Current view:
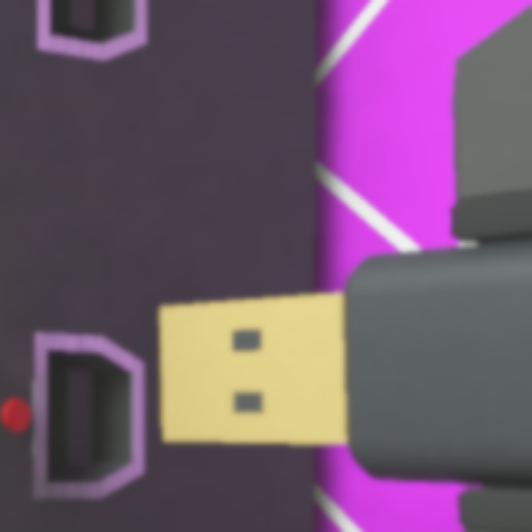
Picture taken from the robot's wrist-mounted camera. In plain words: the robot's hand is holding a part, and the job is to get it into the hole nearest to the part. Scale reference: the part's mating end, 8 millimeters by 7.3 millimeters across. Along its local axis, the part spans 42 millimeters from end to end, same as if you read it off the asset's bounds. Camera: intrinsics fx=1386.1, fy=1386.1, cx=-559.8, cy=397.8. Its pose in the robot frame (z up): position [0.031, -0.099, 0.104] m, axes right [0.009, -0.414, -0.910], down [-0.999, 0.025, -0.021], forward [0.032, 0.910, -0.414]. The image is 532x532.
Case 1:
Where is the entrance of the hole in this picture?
(89,417)

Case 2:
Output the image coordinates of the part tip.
(199,372)

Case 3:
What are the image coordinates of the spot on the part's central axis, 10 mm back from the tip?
(366,367)

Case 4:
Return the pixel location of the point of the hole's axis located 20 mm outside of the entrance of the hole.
(403,418)

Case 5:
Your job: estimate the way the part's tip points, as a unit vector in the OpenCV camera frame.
[-0.41, 0.01, 0.91]

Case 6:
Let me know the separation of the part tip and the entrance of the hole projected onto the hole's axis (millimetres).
8

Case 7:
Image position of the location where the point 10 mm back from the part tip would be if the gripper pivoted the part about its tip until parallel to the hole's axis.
(366,367)

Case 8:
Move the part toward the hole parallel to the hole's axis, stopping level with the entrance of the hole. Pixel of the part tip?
(91,375)

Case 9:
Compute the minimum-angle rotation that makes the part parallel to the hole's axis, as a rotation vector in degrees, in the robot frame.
[0, 0, 0]

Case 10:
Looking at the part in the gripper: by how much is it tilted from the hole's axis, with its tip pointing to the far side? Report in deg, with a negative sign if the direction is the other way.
0

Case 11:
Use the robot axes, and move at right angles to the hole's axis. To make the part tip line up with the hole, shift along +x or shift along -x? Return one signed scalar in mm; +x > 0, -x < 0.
-3

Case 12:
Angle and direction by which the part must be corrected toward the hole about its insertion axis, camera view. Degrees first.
3° clockwise

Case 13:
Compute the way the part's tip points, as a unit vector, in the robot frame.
[0.02, 1.00, 0.00]
